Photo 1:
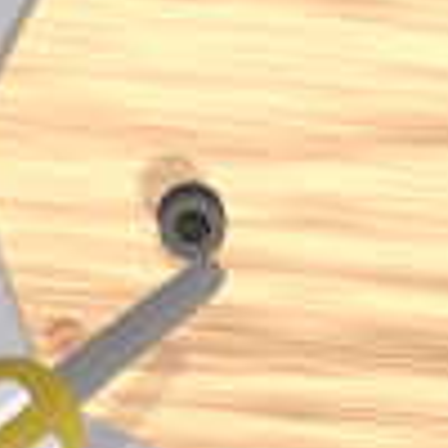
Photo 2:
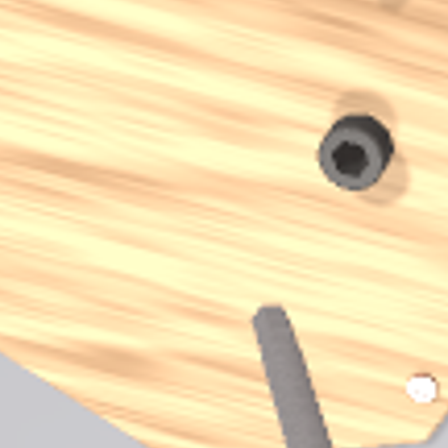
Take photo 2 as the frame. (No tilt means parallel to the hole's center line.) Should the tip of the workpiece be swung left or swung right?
It should be swung right.
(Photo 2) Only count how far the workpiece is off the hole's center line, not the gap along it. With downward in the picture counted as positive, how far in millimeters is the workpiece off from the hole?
+6.8 mm
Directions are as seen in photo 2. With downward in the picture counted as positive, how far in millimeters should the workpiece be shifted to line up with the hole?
-6.8 mm
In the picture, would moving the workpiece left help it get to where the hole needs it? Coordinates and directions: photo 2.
No
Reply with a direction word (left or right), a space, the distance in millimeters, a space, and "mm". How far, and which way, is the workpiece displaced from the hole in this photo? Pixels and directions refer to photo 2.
left 1.3 mm
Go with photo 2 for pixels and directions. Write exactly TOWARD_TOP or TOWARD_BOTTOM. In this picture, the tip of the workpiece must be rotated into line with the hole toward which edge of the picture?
TOWARD_BOTTOM
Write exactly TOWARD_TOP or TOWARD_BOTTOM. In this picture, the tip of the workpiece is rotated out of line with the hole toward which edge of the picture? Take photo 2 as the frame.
TOWARD_TOP
